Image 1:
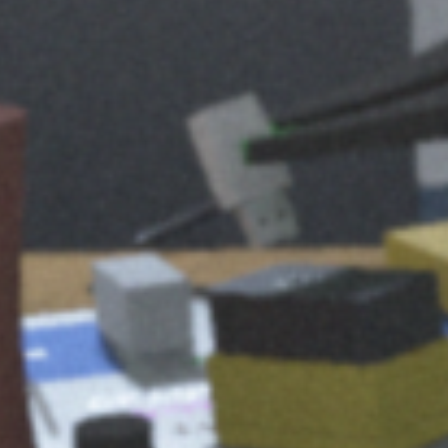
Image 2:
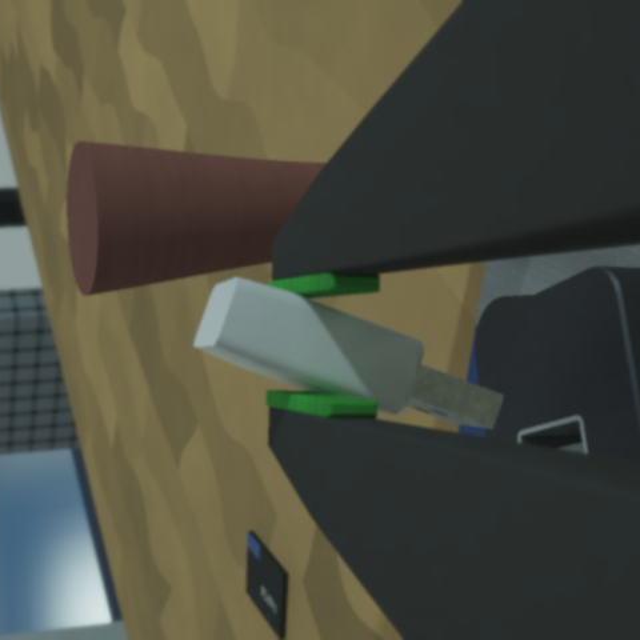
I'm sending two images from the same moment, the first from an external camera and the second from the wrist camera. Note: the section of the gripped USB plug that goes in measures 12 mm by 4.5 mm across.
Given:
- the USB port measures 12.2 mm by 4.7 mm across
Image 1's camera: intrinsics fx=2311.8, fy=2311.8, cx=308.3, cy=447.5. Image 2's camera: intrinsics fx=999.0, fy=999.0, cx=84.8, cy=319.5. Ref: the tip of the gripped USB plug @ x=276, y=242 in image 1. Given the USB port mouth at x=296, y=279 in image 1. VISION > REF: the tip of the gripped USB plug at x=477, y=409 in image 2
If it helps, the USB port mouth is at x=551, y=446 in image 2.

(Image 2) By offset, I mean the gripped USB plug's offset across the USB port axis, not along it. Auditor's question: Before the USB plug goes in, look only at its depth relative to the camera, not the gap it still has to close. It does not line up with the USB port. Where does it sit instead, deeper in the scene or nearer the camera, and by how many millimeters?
Deeper in the scene, 1.2 mm
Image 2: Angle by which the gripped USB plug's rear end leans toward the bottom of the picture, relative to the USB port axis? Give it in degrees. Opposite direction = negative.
-19.0
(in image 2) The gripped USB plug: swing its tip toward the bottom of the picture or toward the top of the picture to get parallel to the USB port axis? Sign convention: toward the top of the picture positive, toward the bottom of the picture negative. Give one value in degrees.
19.0
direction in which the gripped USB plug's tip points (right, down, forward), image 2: [0.94, 0.34, 0.05]
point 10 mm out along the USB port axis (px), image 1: x=291, y=239
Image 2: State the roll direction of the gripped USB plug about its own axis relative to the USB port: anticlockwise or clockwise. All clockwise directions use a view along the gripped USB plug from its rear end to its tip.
clockwise
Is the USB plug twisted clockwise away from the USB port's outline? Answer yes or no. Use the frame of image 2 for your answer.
Yes
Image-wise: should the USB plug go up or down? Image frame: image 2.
Down
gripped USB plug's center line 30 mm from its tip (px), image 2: x=257, y=329
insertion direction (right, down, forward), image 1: [0.12, 0.96, 0.27]
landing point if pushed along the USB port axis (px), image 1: x=281, y=279
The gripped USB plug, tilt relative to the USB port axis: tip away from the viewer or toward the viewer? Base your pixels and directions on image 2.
toward
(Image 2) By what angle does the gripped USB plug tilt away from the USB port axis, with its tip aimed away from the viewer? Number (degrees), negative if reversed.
-5.2
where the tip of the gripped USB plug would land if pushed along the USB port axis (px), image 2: x=544, y=410
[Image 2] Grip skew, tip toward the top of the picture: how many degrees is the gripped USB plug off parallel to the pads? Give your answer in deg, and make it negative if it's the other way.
-18.5
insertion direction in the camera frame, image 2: [0.98, 0.03, 0.17]
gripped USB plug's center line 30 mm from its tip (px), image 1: x=229, y=128
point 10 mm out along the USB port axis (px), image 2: x=479, y=445
